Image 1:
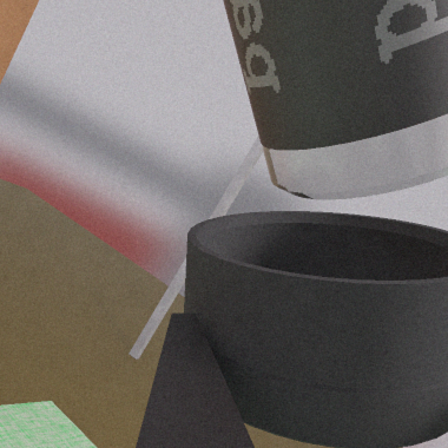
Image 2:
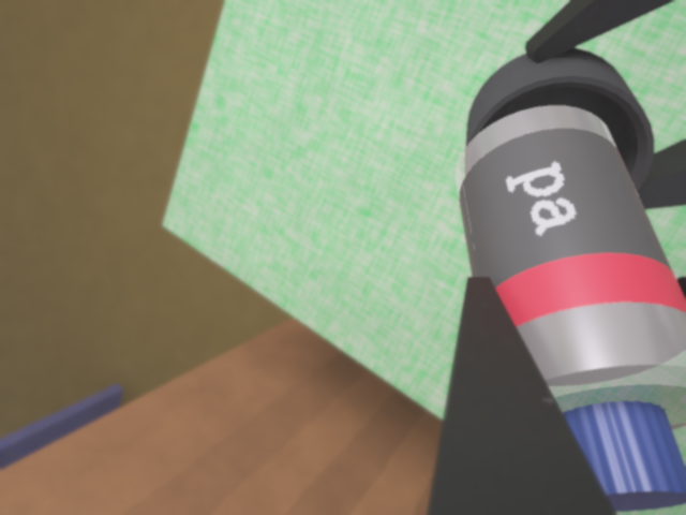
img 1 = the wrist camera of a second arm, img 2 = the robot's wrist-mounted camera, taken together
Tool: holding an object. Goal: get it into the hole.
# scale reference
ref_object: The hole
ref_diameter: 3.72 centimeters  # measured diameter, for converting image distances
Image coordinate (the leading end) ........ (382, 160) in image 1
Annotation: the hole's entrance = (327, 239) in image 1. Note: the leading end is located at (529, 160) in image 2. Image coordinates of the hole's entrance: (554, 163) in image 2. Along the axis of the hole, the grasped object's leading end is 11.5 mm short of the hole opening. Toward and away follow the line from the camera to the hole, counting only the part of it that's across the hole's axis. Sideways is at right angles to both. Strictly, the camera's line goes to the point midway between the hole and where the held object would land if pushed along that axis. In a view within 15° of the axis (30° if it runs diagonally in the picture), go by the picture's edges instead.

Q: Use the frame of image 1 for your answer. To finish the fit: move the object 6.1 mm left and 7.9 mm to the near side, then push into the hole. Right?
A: No. Tilt the object's rear end 17° right and 12° to the far side, pivoting on its leading end. Then make that move, and slide it straight in.
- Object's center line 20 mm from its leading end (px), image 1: (358, 32)
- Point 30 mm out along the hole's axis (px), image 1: (354, 32)
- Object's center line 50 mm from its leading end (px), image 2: (591, 370)
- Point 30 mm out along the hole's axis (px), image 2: (570, 232)
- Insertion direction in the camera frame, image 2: [0.22, -0.60, 0.77]
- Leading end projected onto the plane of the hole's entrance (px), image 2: (525, 138)
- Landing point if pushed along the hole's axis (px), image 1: (371, 231)

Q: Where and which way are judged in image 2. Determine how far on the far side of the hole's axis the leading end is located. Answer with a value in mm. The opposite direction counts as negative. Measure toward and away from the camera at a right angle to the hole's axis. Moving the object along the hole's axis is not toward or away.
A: -8.6

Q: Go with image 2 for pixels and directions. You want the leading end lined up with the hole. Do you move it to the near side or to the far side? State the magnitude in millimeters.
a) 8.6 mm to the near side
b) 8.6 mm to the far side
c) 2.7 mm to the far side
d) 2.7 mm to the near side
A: b

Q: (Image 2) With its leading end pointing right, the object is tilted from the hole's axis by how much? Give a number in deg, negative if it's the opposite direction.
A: -4

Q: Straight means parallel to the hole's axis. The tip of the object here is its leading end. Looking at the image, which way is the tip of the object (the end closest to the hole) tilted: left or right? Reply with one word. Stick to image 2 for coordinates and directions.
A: left
